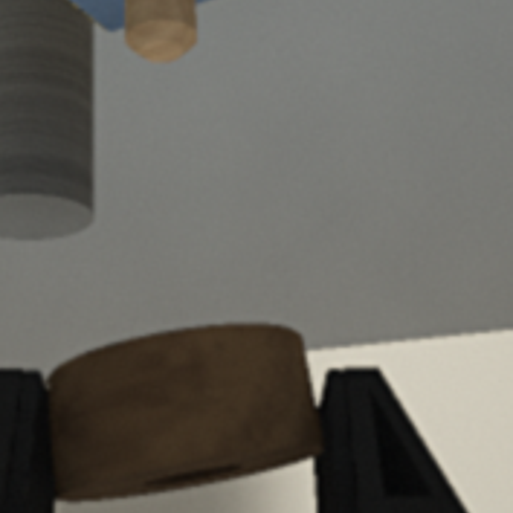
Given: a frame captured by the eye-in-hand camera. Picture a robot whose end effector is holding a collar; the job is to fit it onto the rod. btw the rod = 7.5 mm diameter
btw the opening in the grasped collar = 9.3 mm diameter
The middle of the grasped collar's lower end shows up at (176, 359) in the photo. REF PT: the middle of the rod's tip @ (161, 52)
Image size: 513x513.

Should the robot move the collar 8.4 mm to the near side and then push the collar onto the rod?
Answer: Not yet. Tilt the collar's rear end 6 degrees left, pivoting on its leading end. Then make that move, and slide it straight on.
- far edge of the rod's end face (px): (162, 62)
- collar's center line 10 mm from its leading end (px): (192, 468)
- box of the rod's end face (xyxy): [140, 40, 183, 62]
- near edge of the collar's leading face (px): (176, 328)
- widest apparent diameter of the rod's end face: 43 px
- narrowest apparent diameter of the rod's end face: 22 px
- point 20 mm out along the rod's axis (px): (167, 236)
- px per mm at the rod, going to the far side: 5.0
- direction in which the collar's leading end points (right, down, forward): [-0.17, -0.88, 0.43]
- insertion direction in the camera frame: [-0.06, -0.89, 0.44]
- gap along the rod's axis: 29.6 mm
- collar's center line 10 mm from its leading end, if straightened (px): (180, 469)
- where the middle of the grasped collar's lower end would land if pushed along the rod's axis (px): (167, 90)
